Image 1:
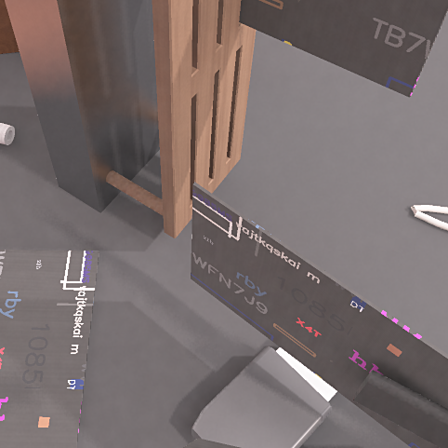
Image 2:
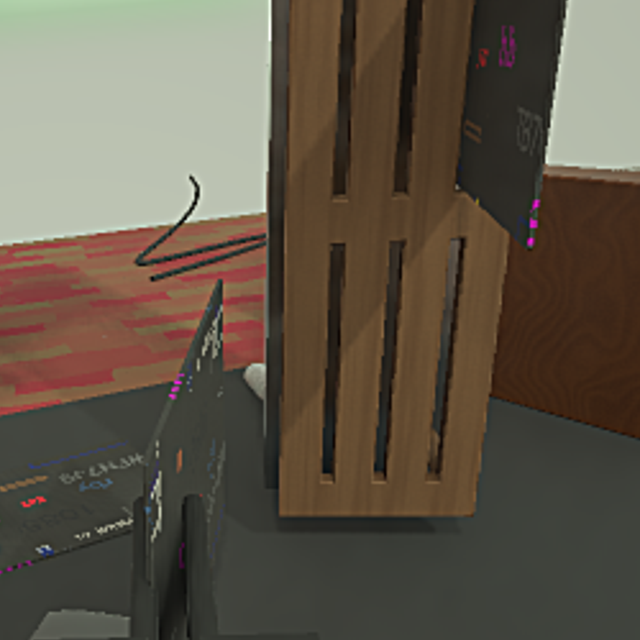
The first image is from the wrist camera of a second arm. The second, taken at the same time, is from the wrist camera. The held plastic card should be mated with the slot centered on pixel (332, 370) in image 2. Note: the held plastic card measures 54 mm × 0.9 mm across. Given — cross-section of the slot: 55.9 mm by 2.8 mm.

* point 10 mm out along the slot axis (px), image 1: [219, 170]
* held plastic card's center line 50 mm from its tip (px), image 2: [189, 515]
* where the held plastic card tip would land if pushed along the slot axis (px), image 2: [223, 377]
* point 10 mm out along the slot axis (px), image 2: [336, 387]
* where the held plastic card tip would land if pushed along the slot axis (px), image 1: [148, 209]
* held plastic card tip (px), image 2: [221, 403]
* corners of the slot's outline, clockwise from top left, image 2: [331, 245], [345, 244], [333, 482], [320, 482]
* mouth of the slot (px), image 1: [193, 156]
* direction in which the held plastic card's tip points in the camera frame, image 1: [-0.76, -0.52, 0.39]
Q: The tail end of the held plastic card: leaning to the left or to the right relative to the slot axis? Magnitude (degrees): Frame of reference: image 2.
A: left, 5 degrees
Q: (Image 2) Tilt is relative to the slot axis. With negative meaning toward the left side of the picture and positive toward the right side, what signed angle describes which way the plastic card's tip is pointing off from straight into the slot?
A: +5°
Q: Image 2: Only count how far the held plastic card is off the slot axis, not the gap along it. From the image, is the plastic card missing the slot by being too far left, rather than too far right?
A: Yes
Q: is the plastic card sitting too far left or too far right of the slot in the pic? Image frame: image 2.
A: too far left
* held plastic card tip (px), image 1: [192, 236]
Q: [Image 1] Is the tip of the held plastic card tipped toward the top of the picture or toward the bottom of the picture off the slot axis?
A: up
